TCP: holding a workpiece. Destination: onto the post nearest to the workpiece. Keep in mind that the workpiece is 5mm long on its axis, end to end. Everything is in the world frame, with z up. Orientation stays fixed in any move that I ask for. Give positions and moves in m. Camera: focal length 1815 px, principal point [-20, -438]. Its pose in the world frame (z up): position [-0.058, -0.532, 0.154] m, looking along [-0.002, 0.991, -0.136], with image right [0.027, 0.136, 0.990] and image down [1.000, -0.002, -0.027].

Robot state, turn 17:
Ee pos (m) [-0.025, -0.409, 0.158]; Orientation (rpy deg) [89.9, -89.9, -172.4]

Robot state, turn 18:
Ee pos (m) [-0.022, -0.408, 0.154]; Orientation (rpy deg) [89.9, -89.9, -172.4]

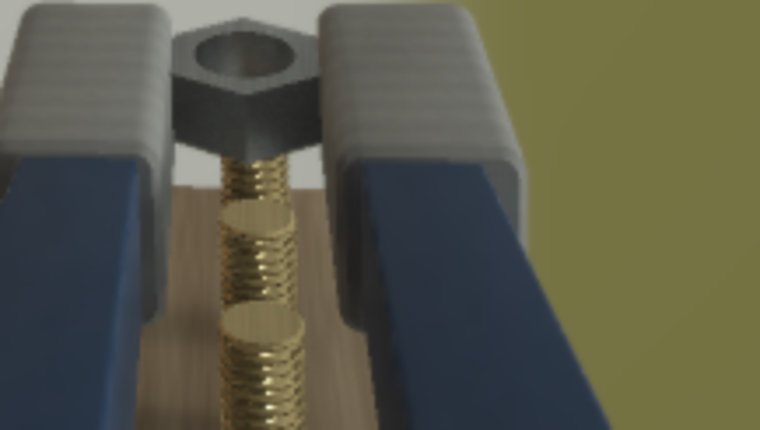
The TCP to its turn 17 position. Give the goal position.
[-0.025, -0.409, 0.158]
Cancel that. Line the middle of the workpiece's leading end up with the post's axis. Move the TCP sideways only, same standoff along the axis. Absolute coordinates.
[-0.022, -0.406, 0.155]
